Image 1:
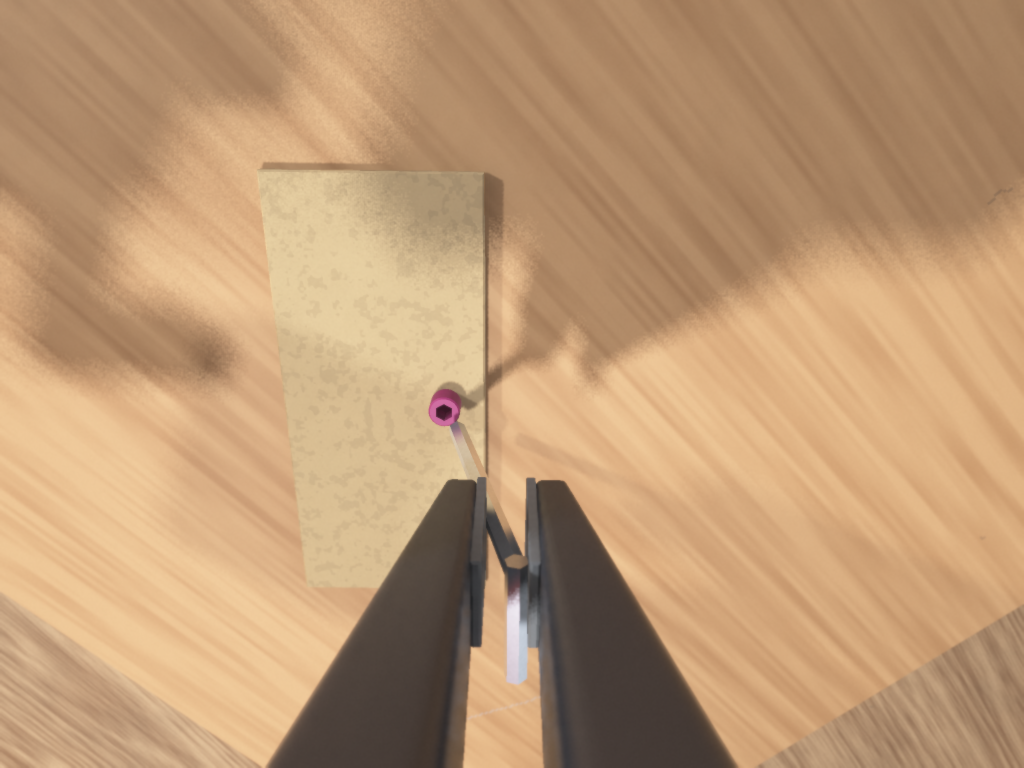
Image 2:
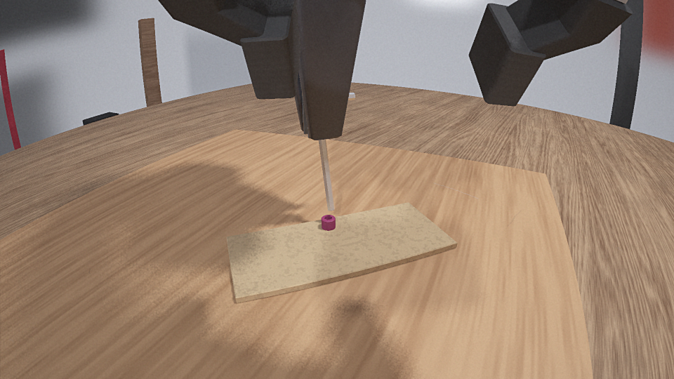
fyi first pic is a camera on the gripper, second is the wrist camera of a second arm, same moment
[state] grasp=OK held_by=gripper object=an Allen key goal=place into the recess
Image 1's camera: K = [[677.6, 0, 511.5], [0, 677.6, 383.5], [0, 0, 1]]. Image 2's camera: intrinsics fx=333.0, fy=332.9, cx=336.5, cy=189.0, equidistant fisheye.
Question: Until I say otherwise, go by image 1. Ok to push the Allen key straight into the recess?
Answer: No. Tilt the Allen key's rear end 13° left and 5° to the far side, pivoting on its leading end. Move the Allen key 4.0 mm left and 2.4 mm to the near side. Then guide it straight in.
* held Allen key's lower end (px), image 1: (456, 428)
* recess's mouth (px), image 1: (444, 412)
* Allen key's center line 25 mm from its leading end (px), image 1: (474, 471)
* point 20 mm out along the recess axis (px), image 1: (436, 447)
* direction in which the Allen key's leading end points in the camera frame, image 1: [-0.24, -0.33, 0.92]
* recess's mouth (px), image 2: (328, 217)
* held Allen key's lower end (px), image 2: (331, 210)
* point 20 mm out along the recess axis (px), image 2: (327, 186)
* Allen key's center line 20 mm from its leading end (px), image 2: (326, 176)
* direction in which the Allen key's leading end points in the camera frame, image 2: [0.12, 0.97, 0.22]
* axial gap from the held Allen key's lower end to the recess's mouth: 2.8 mm
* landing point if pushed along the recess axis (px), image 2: (331, 214)
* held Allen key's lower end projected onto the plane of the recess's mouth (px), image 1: (457, 423)

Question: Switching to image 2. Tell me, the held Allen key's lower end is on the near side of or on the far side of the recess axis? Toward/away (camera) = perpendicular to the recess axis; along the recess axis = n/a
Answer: far side

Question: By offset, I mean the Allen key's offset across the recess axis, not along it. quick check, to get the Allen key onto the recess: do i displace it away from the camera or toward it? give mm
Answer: toward the camera, 4.3 mm
